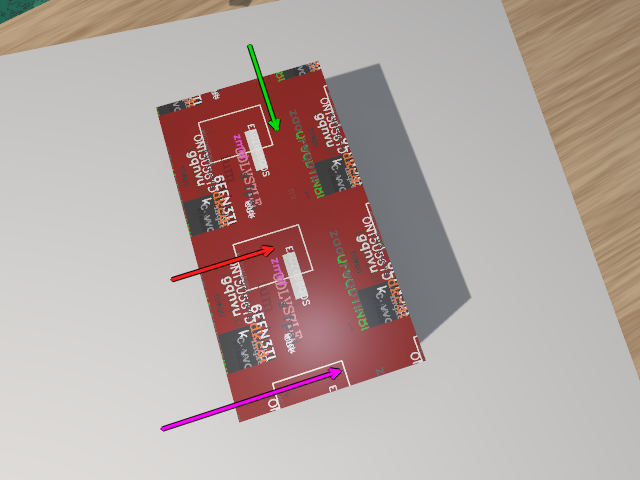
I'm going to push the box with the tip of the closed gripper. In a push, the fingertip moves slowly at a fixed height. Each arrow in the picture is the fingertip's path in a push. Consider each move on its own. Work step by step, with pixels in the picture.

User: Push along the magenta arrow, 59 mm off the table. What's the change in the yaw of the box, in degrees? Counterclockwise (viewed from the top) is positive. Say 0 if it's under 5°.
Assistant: Center of mass: (288, 247)
Path: (162, 428) to (339, 371)
Looking along the push, its line passes 71 mm right of the center of mass.
Pushing on the right turns it counterclockwise.
Answer: 30

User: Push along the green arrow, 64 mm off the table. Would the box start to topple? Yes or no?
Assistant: Center of mass: (288, 247)
Path: (249, 45) to (276, 128)
The push is 64 mm up, and the edge of the base is 79 mm past the center of mass.
Tipping takes table friction over about 1.2, and most tables have less.
Answer: No
